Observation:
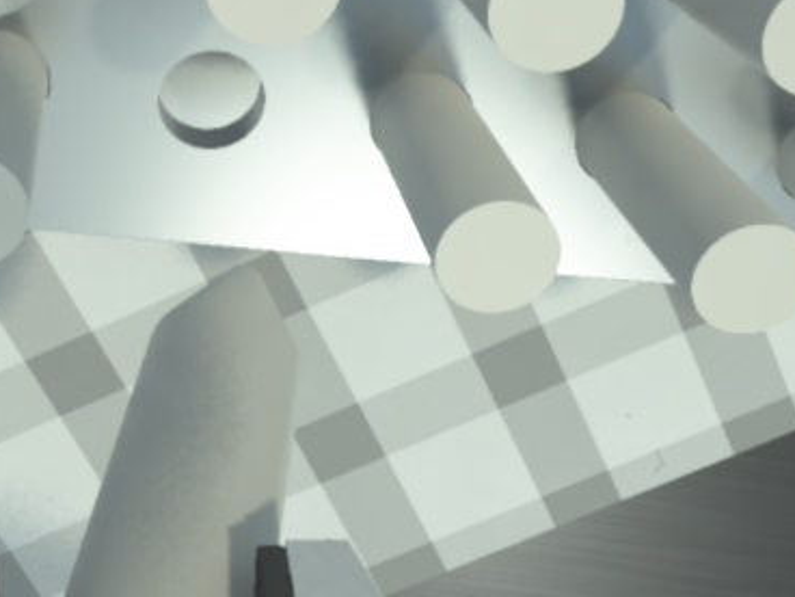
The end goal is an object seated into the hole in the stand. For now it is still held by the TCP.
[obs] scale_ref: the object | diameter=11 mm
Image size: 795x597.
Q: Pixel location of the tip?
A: [244, 279]
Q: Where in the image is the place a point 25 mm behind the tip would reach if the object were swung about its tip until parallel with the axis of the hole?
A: [287, 529]
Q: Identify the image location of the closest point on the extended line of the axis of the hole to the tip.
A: [243, 287]
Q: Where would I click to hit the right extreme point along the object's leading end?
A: [261, 279]
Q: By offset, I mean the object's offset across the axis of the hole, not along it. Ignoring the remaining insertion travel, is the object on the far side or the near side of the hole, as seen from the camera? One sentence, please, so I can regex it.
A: It is on the near side.
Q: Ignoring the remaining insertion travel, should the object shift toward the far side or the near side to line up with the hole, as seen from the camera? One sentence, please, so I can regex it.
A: It should shift toward the far side.
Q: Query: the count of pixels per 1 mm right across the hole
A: 9.4
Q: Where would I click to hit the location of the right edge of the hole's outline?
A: [264, 91]
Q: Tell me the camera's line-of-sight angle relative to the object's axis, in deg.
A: 36°
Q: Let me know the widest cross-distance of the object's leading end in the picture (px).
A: 35 px
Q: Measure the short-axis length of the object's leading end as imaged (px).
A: 29 px
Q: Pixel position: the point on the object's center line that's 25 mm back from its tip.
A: [183, 536]
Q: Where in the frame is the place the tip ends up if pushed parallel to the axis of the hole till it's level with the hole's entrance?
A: [212, 94]
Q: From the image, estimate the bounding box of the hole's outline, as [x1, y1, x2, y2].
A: [157, 50, 265, 149]
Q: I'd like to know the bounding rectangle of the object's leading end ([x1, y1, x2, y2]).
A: [226, 264, 261, 294]
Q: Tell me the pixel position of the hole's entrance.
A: [211, 100]
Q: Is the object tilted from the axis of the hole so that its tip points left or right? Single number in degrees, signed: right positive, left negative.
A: 14
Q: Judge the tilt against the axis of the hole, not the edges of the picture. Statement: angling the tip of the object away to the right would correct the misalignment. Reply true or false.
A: false
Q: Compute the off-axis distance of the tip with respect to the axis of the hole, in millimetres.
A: 0.7 mm
